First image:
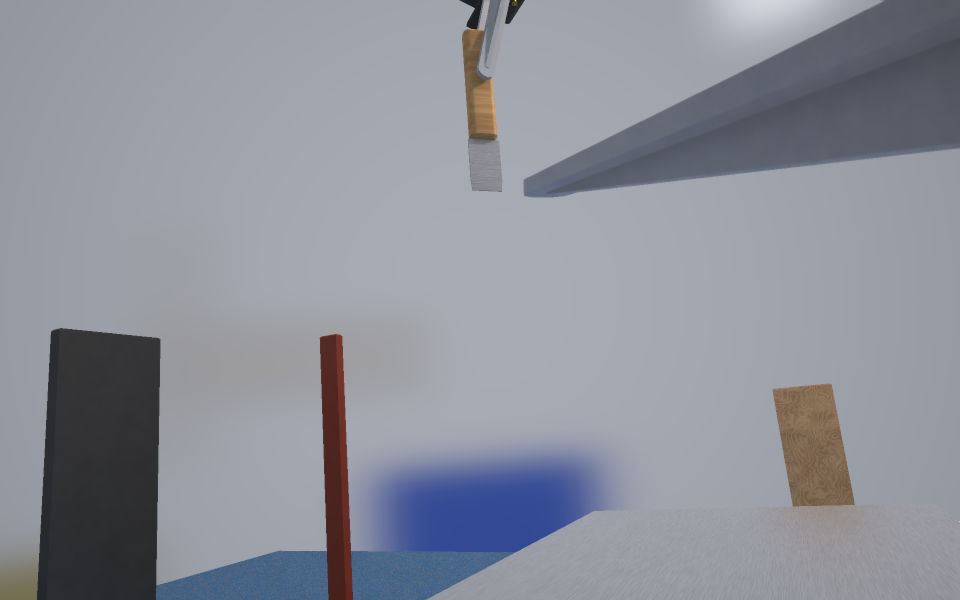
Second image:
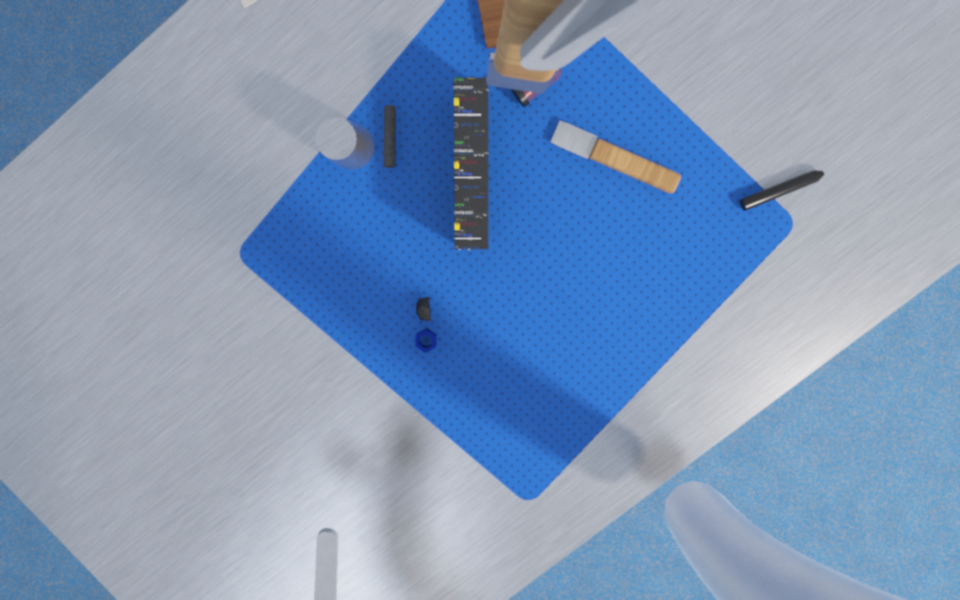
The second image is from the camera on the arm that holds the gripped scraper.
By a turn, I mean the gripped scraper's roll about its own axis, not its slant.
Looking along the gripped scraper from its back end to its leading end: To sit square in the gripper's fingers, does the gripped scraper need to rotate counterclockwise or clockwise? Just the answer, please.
Counterclockwise
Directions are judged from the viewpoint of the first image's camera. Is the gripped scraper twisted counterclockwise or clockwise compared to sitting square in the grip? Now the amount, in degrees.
Counterclockwise, 10°
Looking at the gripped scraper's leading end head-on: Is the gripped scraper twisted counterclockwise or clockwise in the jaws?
Counterclockwise
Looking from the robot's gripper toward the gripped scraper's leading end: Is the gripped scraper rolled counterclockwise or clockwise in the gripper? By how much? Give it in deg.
Clockwise, 10°
